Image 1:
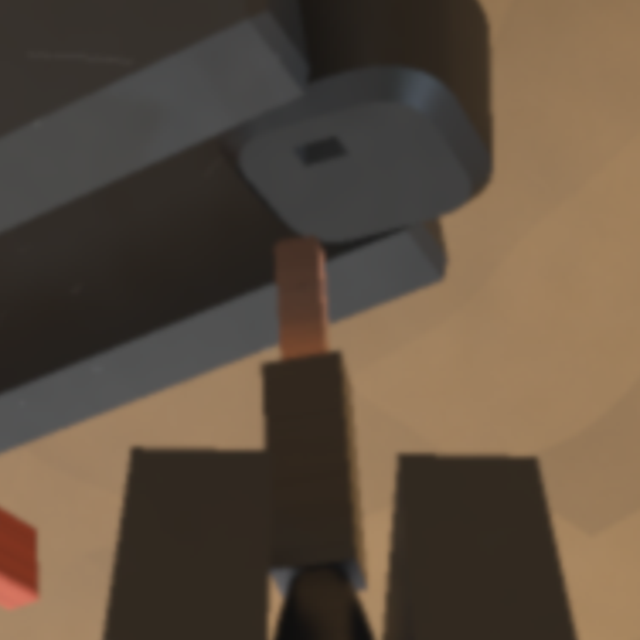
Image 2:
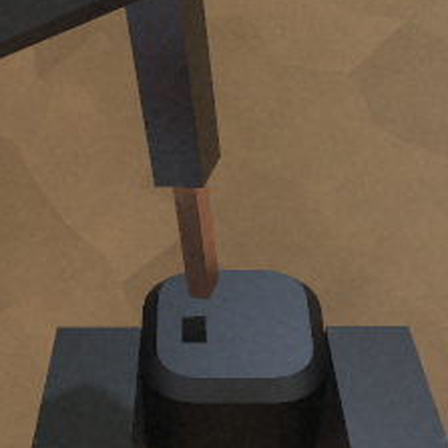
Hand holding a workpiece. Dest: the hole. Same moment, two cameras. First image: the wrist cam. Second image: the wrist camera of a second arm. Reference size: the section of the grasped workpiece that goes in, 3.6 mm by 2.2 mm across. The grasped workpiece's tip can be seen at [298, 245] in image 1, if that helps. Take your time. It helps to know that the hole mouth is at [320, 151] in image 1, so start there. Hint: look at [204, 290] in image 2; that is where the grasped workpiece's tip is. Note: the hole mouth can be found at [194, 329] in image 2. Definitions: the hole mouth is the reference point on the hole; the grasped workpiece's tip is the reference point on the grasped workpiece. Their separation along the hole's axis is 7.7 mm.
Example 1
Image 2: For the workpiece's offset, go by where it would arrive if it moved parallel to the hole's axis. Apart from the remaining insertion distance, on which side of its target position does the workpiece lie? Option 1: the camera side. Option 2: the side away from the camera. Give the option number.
1
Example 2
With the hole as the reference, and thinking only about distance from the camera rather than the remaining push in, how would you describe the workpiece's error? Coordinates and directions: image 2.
Closer to the camera than the target
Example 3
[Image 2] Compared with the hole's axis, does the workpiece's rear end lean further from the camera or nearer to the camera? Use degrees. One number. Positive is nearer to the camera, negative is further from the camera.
-8
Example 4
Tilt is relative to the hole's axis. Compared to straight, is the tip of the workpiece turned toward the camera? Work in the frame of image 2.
Yes
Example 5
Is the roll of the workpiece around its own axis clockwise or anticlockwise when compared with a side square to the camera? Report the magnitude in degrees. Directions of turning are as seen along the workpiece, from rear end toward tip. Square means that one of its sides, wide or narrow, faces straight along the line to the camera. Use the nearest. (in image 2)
19° clockwise
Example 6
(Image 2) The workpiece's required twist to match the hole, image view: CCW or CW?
CCW
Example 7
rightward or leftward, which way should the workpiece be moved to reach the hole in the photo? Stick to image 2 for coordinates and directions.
leftward
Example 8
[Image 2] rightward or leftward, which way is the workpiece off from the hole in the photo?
rightward
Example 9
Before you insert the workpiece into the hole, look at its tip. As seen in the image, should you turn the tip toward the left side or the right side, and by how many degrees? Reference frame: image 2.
The left side, 7 degrees
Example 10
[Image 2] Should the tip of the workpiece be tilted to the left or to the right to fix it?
The tip should be tilted to the left.
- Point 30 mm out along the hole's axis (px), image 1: [311, 485]
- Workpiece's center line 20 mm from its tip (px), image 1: [311, 446]
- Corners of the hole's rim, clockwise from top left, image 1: [290, 148], [335, 135], [349, 154], [305, 166]
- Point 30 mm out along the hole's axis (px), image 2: [192, 75]
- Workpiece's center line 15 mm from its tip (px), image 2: [185, 153]
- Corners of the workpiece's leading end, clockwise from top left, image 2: [200, 282], [216, 283], [209, 299], [192, 298]
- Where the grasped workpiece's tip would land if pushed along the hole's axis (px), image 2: [204, 344]
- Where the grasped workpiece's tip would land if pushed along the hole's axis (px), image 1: [301, 165]
